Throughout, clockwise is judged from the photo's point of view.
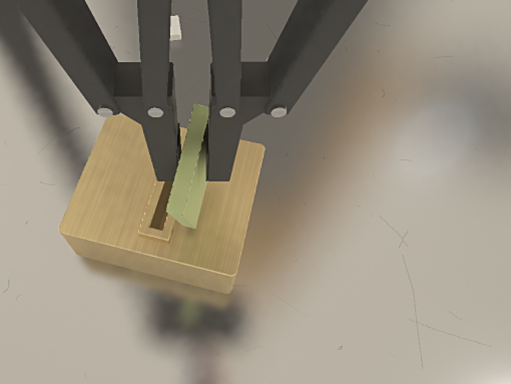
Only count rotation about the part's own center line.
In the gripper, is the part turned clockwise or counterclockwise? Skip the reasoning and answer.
Clockwise

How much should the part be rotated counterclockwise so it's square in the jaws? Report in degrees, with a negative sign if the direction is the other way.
14

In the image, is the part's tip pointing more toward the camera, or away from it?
Away
